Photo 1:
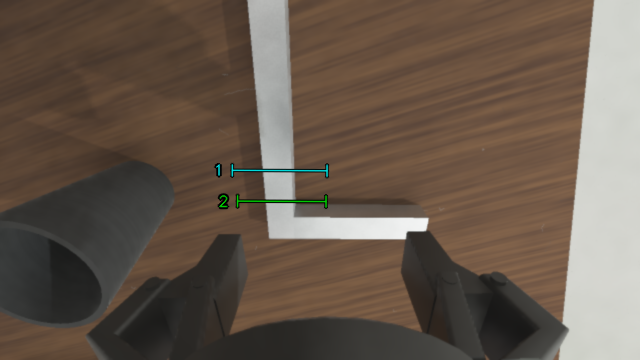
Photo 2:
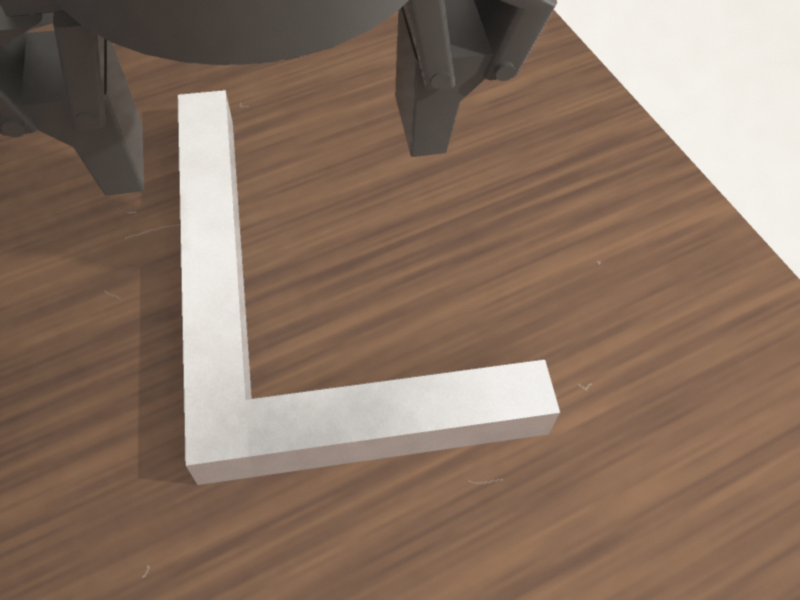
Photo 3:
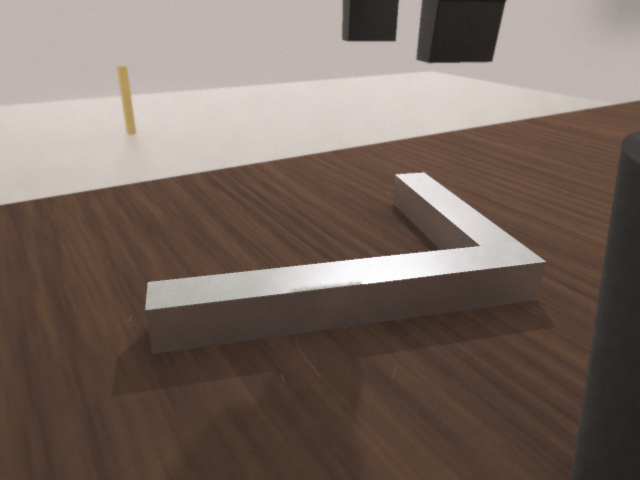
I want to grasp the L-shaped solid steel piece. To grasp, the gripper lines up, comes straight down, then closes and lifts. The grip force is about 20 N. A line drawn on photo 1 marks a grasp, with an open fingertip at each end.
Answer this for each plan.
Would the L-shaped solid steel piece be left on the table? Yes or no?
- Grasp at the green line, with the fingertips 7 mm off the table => Yes
